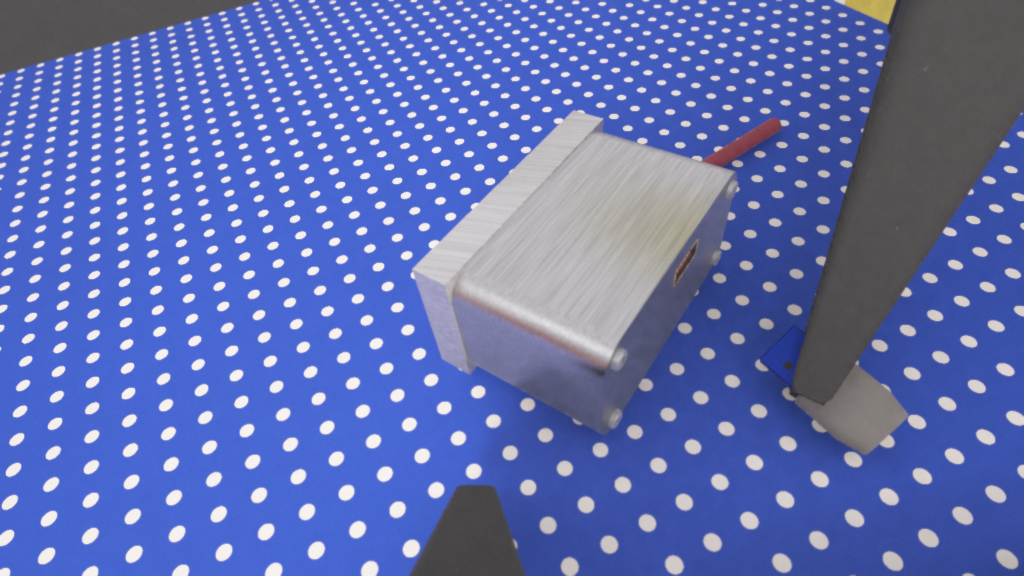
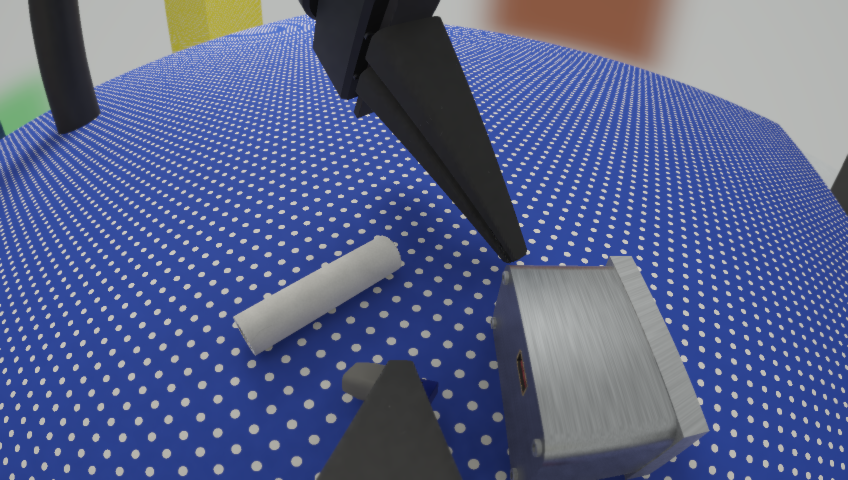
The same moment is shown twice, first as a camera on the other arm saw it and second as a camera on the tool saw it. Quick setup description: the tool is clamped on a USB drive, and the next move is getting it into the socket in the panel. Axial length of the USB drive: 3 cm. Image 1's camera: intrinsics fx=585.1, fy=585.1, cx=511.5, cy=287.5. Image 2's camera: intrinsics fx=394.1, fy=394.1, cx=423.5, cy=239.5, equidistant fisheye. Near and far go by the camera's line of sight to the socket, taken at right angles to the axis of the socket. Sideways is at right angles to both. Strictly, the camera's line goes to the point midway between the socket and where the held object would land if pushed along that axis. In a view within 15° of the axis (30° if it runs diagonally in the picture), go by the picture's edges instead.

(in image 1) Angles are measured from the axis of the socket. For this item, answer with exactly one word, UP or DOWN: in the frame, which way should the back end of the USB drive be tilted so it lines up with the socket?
UP
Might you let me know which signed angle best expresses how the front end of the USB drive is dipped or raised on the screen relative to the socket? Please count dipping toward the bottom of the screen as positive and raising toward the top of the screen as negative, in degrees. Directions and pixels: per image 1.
-19°
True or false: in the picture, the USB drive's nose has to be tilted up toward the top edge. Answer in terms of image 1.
False
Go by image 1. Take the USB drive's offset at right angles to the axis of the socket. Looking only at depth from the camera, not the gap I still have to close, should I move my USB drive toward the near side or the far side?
Toward the near side.
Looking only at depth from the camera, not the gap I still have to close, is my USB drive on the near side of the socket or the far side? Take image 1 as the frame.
It's on the far side.
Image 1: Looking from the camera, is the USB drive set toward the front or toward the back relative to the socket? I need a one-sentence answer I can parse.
It is set toward the back.
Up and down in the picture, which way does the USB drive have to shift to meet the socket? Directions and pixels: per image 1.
Up
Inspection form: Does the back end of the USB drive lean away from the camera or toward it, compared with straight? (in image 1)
The back end leans 5° toward the camera.
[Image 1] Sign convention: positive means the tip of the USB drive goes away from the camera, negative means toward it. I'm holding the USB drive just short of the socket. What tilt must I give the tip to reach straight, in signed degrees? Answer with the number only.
-5
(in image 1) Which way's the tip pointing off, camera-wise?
Away from the camera.
